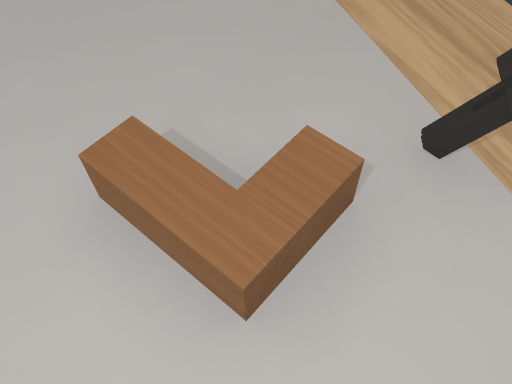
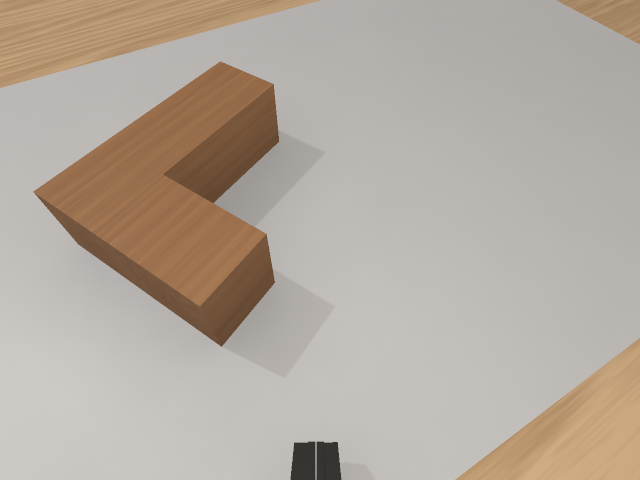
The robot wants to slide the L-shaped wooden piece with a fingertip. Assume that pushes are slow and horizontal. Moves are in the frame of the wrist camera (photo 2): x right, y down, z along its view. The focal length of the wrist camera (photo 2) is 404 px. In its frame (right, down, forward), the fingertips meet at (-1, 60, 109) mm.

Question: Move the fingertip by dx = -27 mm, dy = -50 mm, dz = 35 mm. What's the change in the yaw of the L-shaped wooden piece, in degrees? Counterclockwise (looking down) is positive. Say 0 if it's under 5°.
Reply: 0
